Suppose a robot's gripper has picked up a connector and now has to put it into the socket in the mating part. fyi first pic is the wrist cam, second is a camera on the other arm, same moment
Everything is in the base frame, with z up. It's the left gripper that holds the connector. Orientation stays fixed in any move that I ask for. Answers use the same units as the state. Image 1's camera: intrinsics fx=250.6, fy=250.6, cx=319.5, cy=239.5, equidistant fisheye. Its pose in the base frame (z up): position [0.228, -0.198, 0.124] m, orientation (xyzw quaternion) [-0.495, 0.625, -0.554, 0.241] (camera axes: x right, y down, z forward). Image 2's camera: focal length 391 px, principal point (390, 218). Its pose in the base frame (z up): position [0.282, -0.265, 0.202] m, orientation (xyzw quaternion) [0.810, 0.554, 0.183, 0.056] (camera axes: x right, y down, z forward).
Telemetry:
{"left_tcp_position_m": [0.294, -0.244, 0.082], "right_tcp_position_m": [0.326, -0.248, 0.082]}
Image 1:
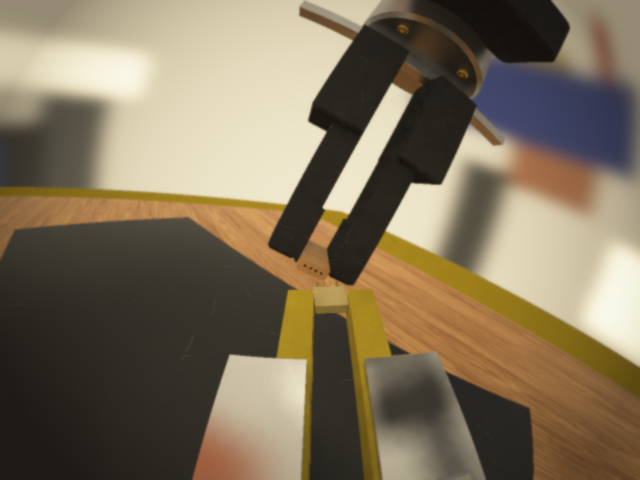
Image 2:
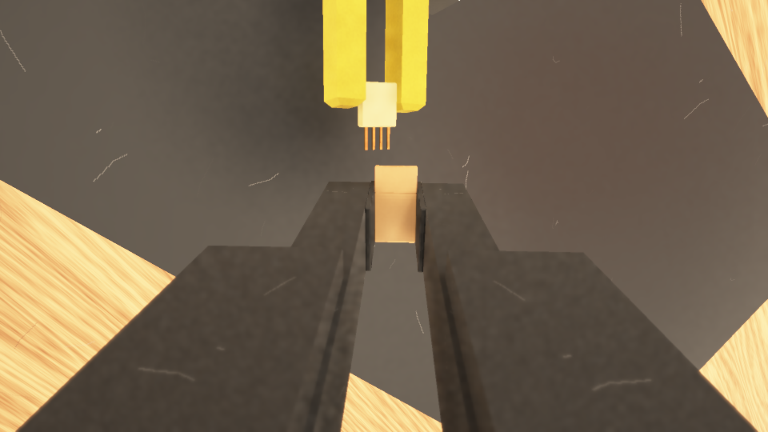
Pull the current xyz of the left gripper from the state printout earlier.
[0.294, -0.244, 0.082]

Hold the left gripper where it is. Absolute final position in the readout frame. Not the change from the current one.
[0.294, -0.244, 0.082]
